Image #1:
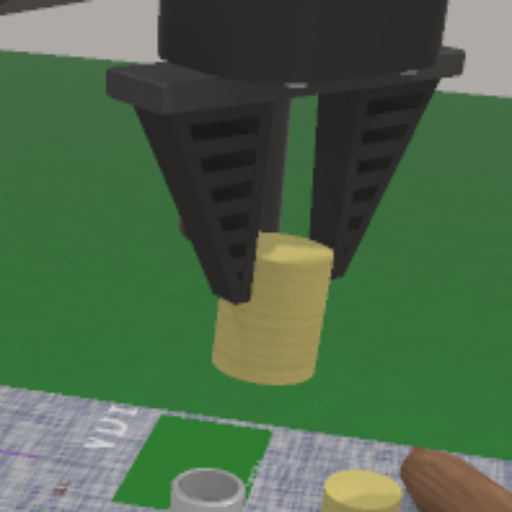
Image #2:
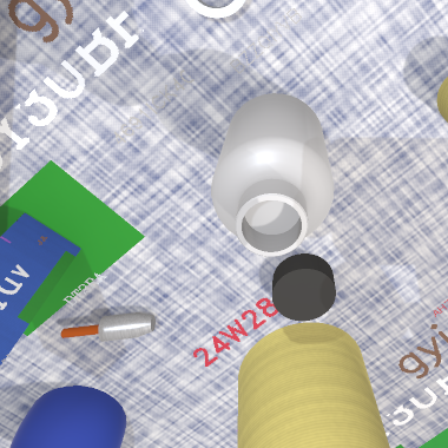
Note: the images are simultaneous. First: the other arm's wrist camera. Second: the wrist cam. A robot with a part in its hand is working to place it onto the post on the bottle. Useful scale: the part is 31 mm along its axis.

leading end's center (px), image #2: (301, 372)
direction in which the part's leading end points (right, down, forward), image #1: [-0.11, 0.88, 0.47]
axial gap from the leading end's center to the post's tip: 39 mm
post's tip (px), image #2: (271, 226)
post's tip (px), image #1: (208, 485)
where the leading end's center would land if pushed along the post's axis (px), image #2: (296, 257)
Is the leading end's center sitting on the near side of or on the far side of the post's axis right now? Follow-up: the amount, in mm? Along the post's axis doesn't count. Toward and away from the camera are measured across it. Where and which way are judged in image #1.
near side, 4 mm
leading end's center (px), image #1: (262, 365)
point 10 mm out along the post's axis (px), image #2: (270, 247)
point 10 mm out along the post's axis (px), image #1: (210, 454)
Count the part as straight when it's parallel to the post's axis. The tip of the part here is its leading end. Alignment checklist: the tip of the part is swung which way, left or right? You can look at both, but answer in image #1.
left
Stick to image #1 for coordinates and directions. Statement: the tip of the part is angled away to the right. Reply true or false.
false
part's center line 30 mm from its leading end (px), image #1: (279, 251)
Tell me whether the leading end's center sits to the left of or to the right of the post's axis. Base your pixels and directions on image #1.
right
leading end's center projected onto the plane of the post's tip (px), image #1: (251, 495)
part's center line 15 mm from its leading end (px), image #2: (311, 441)
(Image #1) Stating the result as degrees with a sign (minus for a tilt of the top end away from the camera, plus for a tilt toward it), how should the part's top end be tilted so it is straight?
+3°
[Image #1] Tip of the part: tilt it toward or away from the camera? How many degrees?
Away, 3°
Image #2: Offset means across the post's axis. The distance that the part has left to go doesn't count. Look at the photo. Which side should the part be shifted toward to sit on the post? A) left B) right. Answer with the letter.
A
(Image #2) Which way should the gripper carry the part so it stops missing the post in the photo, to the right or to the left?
It should carry it to the left.
